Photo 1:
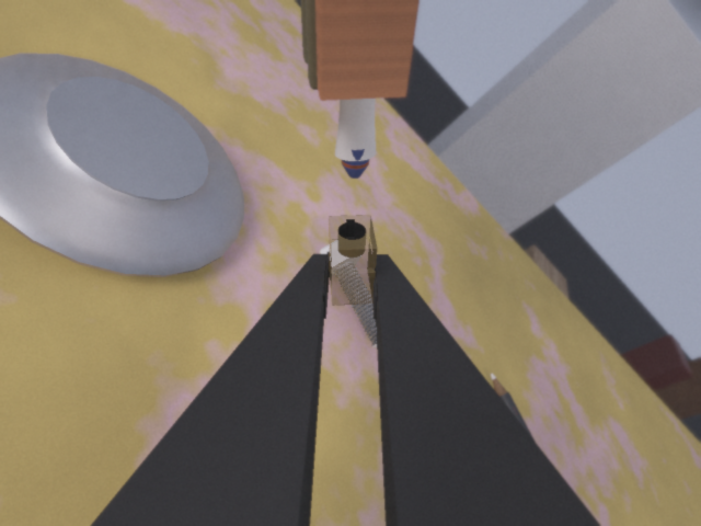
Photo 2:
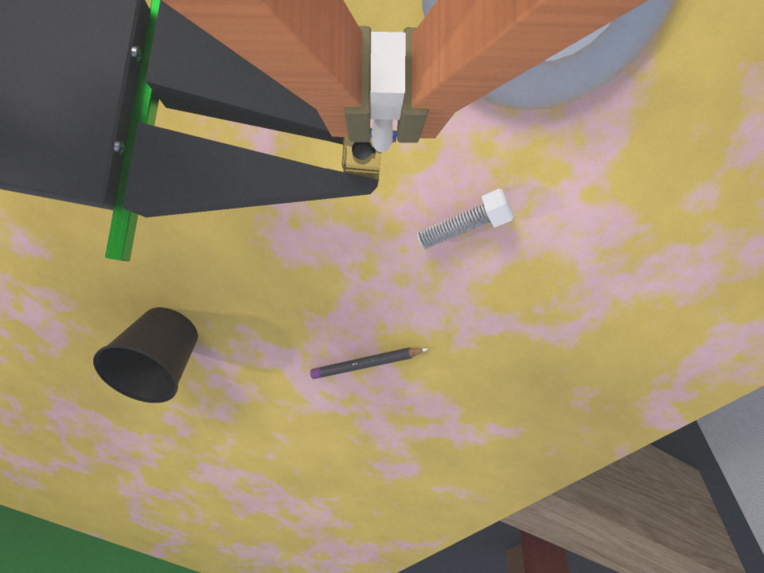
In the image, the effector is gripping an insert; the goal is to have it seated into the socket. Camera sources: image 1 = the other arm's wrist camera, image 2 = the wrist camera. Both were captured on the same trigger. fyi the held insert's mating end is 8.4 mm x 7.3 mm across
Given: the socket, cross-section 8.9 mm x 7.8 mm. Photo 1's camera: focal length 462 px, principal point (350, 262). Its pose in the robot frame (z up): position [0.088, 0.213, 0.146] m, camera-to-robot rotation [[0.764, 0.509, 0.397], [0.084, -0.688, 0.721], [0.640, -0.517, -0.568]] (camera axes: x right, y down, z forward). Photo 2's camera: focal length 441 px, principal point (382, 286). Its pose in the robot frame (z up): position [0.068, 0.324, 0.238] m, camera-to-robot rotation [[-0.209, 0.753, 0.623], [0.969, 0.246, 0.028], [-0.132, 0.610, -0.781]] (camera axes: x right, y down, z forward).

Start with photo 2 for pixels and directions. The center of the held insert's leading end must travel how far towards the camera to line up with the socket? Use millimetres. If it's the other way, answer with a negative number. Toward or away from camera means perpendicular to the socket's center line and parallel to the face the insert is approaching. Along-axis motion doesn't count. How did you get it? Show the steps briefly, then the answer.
Photo 2: tip at (381, 142), socket at (362, 149)
Photo 1: tip at (354, 175), socket at (352, 230)
Let g be the gap along the axis, d the offset away from photo 2's camera, and s the offset to the right in photo 2
s ≈ 6.9 mm
In photo 2 it looks 2.0 mm out along the axis: 0.29 g + 0.95 d - 0.07 s = 2.0
In photo 1 it looks 14.5 mm out along the axis: 0.77 g - 0.11 d + 0.63 s = 14.5
Solving: g = 13.0 mm, d = -1.4 mm
Final answer: -1.4
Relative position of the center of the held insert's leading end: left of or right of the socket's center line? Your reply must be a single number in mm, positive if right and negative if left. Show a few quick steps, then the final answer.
Tip at (381, 142), socket at (362, 149)
Gap along the axis ≈ 13.0 mm
Pushed straight in, it lands at (380, 153)
Its miss has a component of 18.5 px right
Scale that way ≈ 2.68 px/mm
Offset = 18.5 / 2.68 = 6.9 mm
Final answer: +6.9
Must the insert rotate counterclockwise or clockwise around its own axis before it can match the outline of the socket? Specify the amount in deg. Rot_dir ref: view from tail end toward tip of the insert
Clockwise, 4°
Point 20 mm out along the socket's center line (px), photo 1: (354, 166)
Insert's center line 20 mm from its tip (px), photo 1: (357, 102)
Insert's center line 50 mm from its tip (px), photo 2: (387, 73)
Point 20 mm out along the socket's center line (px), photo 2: (361, 130)
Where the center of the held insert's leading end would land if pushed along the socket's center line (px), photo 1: (353, 214)
